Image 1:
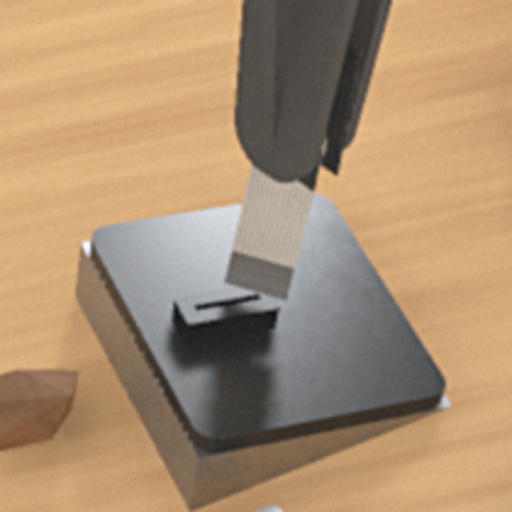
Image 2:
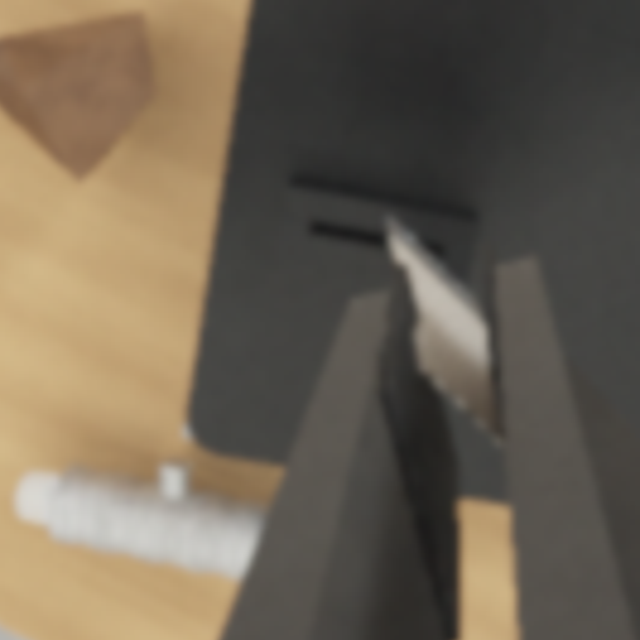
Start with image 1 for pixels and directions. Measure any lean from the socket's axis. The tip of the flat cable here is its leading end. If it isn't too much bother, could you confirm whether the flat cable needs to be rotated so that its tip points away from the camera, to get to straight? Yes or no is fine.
Yes
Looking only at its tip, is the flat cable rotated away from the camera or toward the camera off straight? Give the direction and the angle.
Toward the camera, 3°
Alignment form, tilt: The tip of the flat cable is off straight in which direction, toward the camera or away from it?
The tip is off straight by 3° toward the camera.
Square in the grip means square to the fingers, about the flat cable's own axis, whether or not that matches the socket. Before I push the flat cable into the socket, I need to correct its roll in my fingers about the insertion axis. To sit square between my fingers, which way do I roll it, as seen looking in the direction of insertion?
Clockwise
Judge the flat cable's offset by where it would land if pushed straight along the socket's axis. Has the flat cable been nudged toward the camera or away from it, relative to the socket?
Away from it
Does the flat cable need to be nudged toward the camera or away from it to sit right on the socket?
Toward it
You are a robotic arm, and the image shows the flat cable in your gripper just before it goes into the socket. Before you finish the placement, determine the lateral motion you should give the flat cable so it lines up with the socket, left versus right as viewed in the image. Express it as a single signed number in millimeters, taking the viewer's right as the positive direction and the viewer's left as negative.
-6 mm
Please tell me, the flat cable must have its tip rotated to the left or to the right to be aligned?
To the right.
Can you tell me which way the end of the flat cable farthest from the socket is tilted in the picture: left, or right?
Right
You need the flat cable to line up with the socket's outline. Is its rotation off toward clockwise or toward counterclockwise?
It's off toward clockwise.
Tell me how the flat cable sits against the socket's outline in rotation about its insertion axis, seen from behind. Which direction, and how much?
Clockwise, 35 degrees
